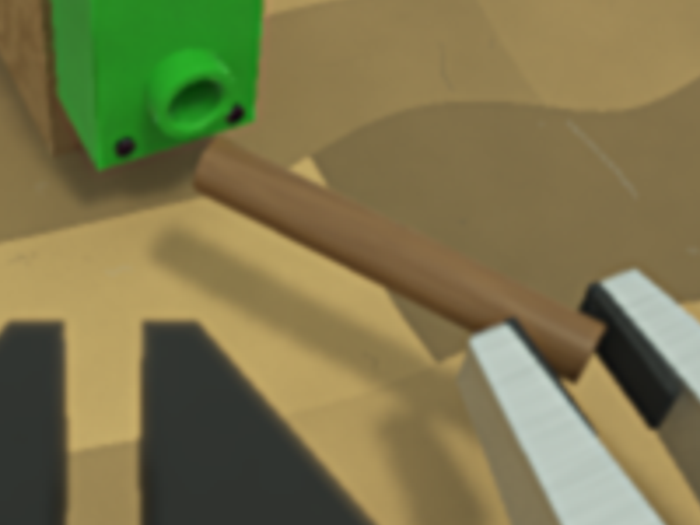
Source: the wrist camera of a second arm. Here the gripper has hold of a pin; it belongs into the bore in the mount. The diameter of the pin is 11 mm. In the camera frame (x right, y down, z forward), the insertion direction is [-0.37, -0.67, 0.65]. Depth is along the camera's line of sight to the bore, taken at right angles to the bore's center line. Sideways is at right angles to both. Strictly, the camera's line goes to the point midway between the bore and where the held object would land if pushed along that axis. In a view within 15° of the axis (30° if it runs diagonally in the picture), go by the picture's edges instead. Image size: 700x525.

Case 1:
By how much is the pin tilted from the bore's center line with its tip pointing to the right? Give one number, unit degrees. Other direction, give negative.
-29
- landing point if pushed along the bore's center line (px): (174, 106)
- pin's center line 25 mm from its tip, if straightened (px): (272, 266)
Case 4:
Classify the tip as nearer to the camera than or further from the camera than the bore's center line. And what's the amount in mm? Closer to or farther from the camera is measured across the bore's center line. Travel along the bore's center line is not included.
3.4 mm nearer
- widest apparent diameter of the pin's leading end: 61 px
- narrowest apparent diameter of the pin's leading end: 22 px
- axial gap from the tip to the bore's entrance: 16.2 mm
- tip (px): (210, 164)
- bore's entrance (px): (197, 105)
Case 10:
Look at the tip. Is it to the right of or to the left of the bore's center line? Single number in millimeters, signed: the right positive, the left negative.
-3.9
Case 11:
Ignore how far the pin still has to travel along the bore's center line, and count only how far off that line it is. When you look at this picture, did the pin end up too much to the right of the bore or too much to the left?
left
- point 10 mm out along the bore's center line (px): (220, 140)
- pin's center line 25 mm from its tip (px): (331, 225)
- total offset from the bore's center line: 5.1 mm
